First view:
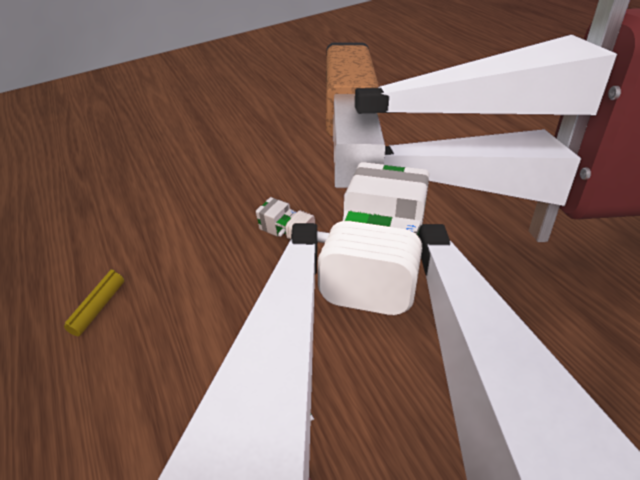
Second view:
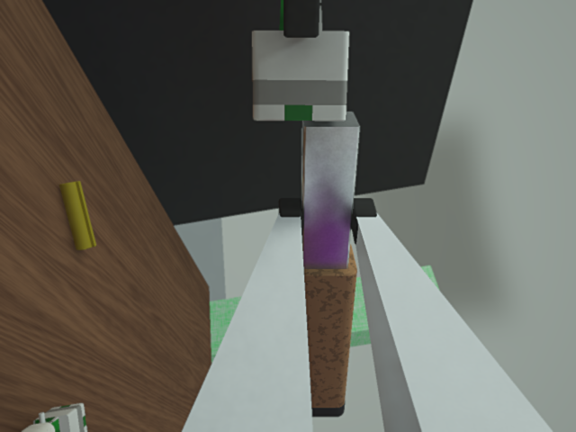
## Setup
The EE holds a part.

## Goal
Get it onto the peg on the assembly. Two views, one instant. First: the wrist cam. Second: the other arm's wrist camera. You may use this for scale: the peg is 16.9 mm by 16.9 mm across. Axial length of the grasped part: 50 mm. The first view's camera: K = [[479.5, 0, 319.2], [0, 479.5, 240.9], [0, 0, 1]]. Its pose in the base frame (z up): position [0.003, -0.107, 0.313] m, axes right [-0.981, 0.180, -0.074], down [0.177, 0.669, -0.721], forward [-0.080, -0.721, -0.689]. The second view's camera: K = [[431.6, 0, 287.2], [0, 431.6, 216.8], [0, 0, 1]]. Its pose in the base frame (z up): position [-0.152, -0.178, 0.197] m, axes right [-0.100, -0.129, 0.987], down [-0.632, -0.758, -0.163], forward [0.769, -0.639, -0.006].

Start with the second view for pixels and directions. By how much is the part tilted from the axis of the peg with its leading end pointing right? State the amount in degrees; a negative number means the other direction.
0
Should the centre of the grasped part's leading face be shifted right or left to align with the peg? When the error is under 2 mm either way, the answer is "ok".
right
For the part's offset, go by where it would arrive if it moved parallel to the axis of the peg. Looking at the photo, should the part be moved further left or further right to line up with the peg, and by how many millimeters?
Further right, 9.5 mm
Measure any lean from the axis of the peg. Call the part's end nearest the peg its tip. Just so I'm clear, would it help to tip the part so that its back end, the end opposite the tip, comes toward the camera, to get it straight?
Yes
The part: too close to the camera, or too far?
Too close
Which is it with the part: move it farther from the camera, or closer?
Move it farther from the camera, 12.2 mm.
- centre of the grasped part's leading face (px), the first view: (390, 196)
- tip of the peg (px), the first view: (359, 166)
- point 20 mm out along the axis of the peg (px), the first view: (362, 195)
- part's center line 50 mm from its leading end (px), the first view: (364, 284)
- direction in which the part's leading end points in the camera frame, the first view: [0.26, -0.55, 0.79]
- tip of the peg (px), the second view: (329, 118)
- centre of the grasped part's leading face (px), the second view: (298, 119)
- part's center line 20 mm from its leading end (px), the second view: (299, 45)
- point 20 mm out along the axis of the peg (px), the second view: (332, 51)
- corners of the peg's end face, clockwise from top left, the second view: (302, 111), (352, 111), (360, 126), (304, 126)
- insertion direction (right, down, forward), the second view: [0.00, 0.88, 0.48]
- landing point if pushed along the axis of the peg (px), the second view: (298, 130)
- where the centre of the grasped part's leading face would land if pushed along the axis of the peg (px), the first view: (389, 192)
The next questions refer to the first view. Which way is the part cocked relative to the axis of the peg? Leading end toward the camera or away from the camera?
away
